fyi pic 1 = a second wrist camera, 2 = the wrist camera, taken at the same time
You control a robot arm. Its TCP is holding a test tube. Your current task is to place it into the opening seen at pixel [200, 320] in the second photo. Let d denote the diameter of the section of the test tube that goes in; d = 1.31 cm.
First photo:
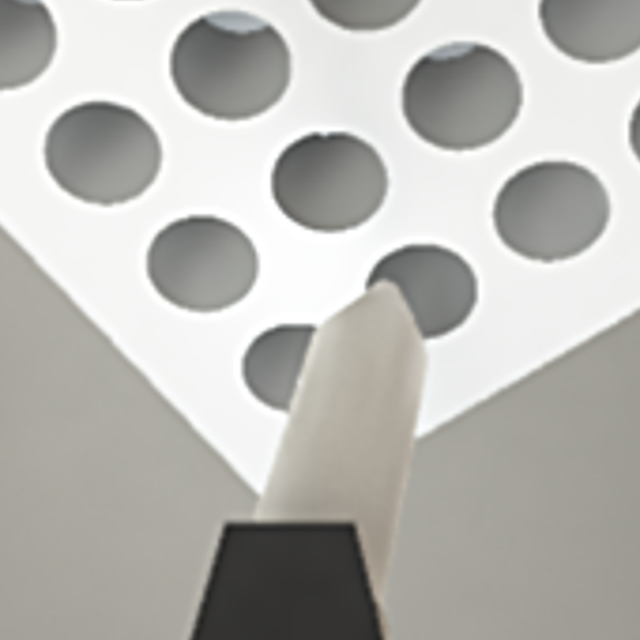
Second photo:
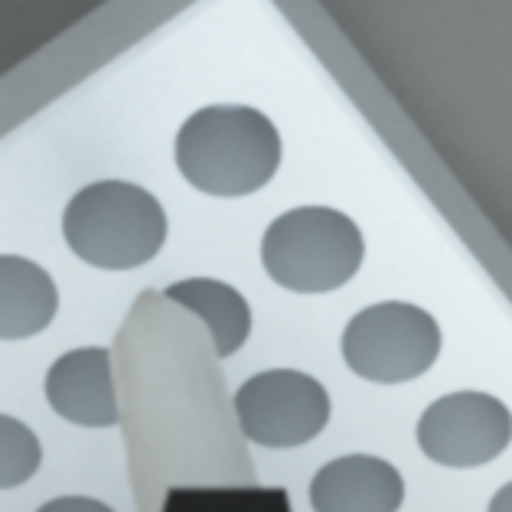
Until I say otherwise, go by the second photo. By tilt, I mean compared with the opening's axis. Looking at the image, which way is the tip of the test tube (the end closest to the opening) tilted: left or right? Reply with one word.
left
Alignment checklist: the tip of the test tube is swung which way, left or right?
left
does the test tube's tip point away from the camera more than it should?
yes
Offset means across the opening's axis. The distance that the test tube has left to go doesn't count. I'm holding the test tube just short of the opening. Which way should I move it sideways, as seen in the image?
Right.
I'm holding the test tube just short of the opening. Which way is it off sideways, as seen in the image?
Left.
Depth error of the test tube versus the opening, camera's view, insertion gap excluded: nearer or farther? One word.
nearer
